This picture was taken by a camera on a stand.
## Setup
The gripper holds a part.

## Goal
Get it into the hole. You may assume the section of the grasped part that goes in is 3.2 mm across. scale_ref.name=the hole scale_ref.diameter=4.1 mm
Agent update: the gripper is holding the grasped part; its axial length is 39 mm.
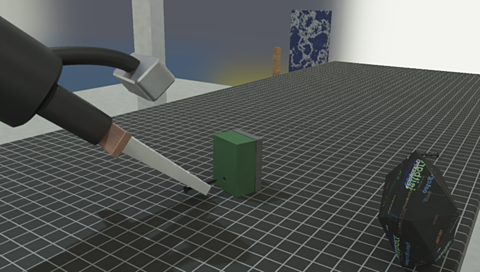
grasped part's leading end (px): (217, 180)
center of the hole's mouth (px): (224, 179)
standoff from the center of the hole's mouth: 8.4 mm
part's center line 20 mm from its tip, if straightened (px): (200, 184)
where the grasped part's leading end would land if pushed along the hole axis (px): (224, 178)

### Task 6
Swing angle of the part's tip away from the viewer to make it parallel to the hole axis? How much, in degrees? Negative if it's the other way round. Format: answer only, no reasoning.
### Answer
-2.0
